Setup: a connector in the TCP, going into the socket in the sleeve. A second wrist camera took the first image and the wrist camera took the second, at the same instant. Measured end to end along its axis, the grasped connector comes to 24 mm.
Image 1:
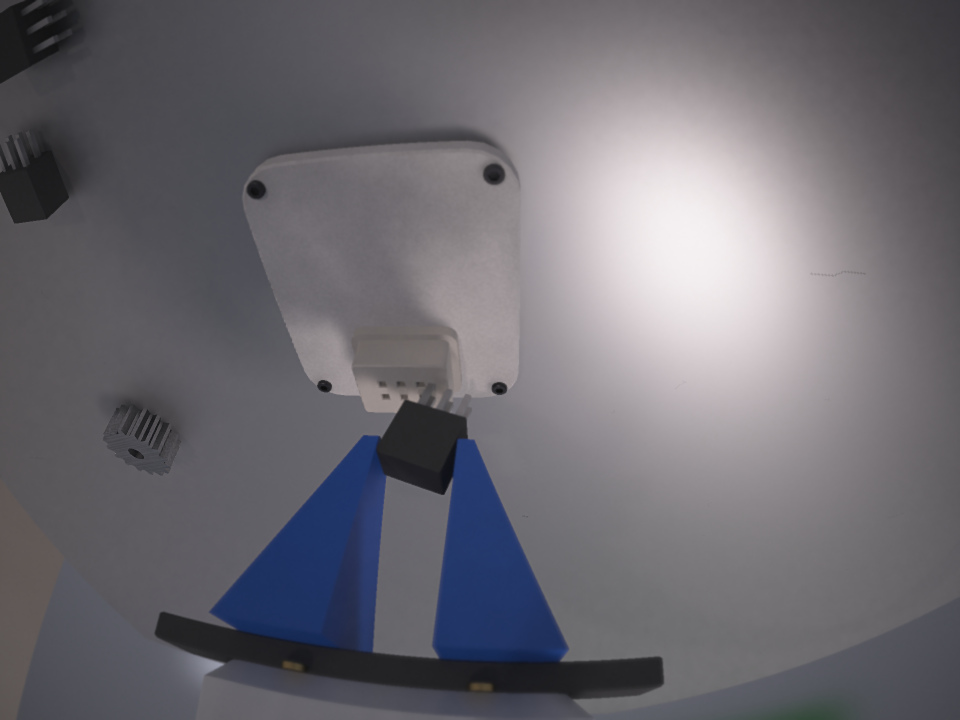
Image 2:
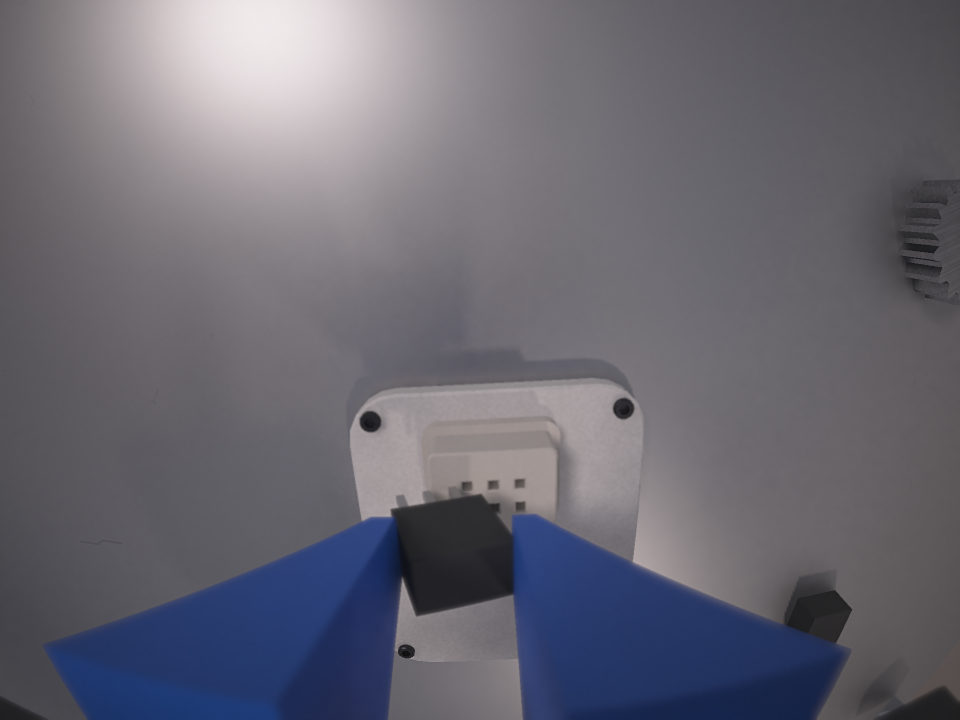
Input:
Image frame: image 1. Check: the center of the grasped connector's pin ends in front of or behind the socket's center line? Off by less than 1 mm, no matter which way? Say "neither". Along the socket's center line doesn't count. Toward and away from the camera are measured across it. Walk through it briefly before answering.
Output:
Image 1: tip at (450, 397), socket at (402, 391)
Image 2: tip at (427, 505), socket at (494, 497)
Let g be the gap along the axis, d the offset away from image 1's camera, and s the offset to the right in image 1
s ≈ 12.5 mm
In image 1 it looks -0.7 mm out along the axis: 0.78 g + 0.63 d - 0.04 s = -0.7
In image 2 it looks 0.8 mm out along the axis: 0.49 g - 0.85 d - 0.21 s = 0.8
Solving: g = 2.0 mm, d = -2.9 mm
So: in front
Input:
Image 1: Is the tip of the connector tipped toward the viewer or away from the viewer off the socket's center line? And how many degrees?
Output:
4 degrees toward
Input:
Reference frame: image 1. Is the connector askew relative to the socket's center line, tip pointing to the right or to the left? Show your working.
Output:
Tip at (450, 397)
20 mm back along its center line: (417, 458)
If it were straight, that would be at (443, 463)
The difference has a component of 26.1 px to the left
At about 4.27 px/mm, that's 26.1 / 4.27 = 6.1 mm
Its tail end leans asin(6.1 / 20) = 18° that way, so its tip points to the right
So: right
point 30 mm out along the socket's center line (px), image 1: (384, 491)
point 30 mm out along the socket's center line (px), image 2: (502, 597)
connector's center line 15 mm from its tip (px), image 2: (448, 547)
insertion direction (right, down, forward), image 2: [-0.01, -0.24, 0.97]
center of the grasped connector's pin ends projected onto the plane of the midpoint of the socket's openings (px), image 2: (428, 500)
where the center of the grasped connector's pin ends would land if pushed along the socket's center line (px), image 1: (451, 391)
